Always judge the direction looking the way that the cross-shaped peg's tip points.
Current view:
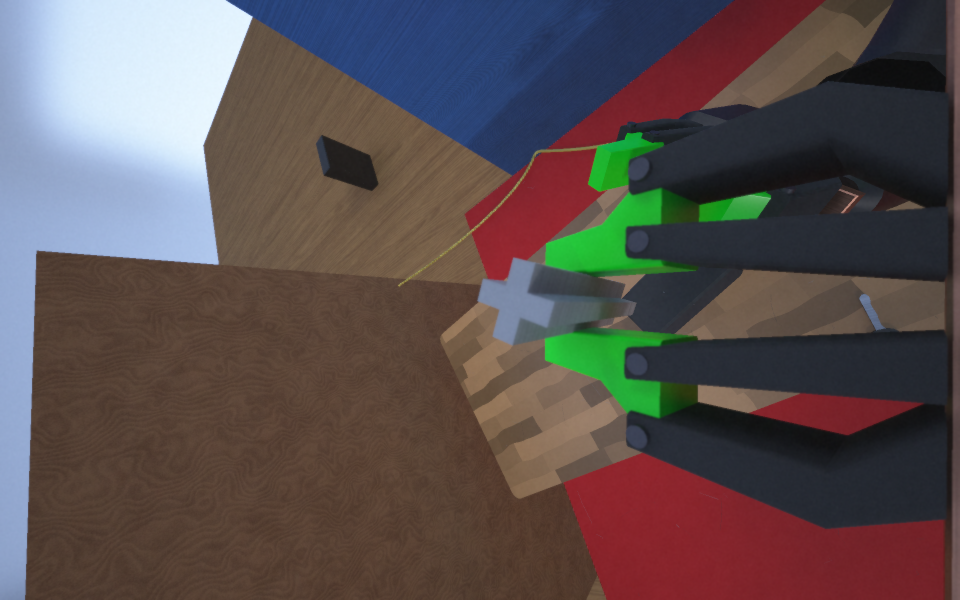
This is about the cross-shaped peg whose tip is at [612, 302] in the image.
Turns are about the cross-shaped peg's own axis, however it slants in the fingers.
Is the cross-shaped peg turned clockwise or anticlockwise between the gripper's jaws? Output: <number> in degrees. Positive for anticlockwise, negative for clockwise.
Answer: -17
